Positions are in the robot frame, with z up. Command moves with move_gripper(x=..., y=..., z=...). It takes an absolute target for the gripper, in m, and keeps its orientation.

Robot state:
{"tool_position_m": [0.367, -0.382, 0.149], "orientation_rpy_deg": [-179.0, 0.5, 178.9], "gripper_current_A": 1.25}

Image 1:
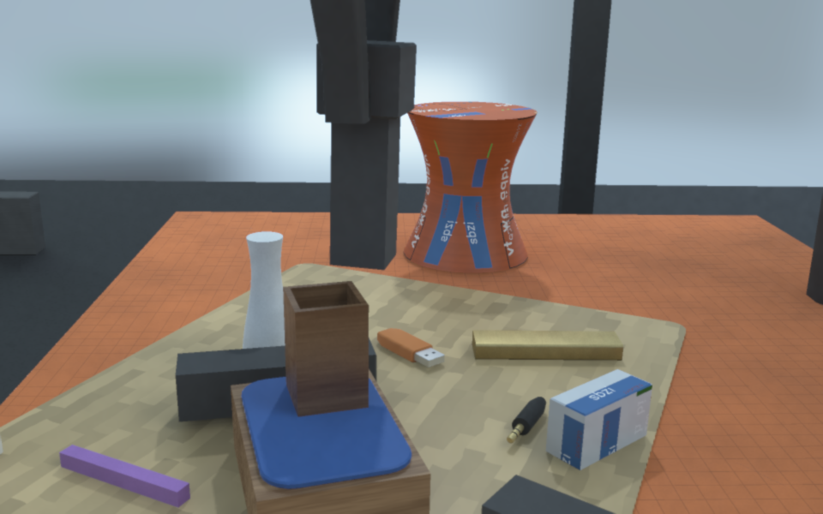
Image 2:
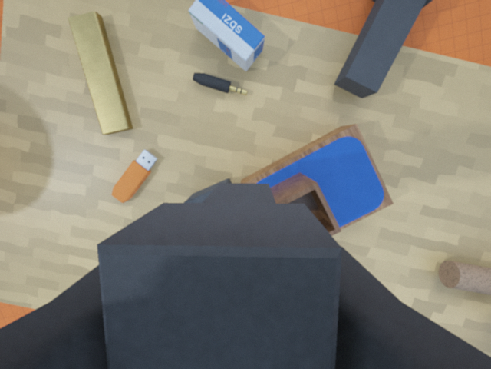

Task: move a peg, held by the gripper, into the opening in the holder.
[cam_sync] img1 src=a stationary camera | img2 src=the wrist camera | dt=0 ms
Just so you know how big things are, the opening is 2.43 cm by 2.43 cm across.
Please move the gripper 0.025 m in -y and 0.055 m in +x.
move_gripper(x=0.422, y=-0.407, z=0.149)
